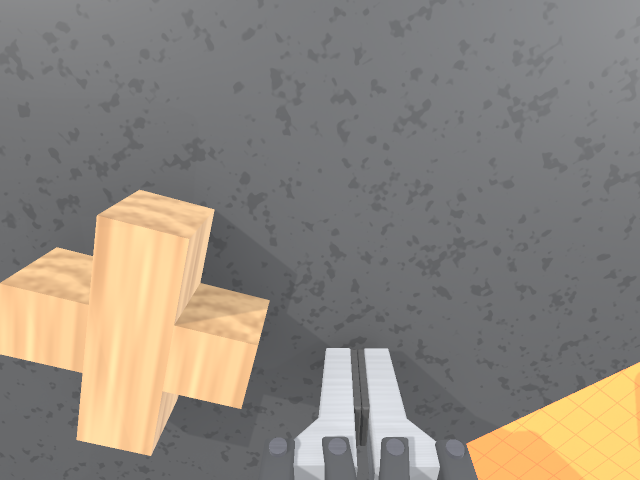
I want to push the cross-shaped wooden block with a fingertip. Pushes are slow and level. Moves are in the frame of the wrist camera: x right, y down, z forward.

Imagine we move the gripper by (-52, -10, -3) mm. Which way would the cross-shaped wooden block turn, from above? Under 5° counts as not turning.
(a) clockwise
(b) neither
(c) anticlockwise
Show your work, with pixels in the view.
The push goes from (356, 367) to (199, 338).
In the view, it goes mostly left.
The center of mass is at (145, 324). Projected to the push's height, it's at (155, 311).
The push's line passes below the center of mass.
Pushing left, below the center of mass, turns it clockwise.
Answer: a
